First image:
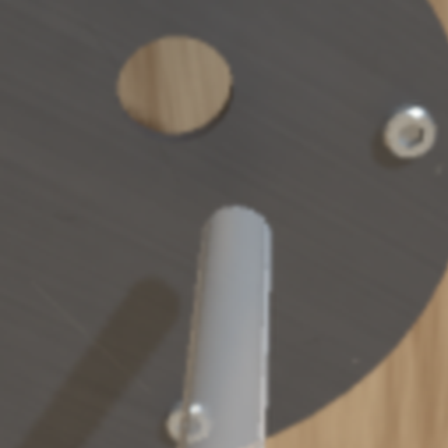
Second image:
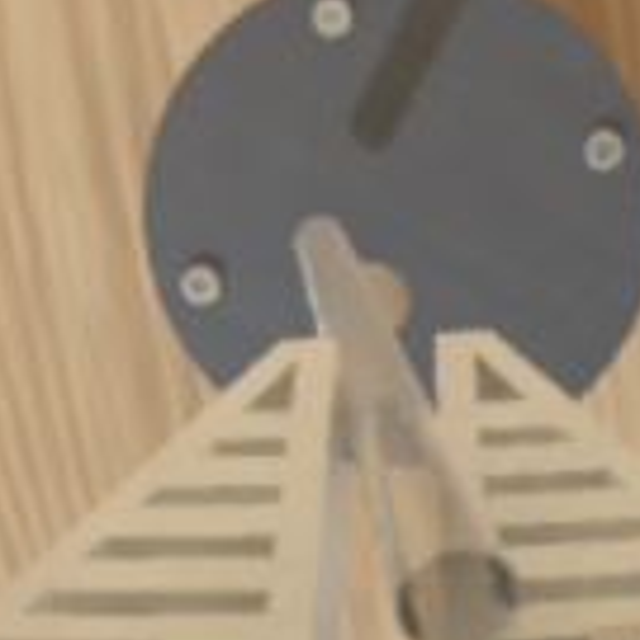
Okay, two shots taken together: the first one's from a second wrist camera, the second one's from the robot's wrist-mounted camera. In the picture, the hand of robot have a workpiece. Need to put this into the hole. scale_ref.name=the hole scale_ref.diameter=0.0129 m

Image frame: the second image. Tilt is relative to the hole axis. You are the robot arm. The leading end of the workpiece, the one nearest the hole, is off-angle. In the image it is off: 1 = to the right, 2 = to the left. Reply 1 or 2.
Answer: 2
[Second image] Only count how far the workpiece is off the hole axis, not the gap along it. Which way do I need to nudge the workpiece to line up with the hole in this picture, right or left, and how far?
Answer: Right, 6.9 mm
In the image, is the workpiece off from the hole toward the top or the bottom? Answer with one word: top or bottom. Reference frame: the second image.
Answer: top
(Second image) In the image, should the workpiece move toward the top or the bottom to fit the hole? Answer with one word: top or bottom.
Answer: bottom
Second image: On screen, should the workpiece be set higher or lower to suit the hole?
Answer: lower
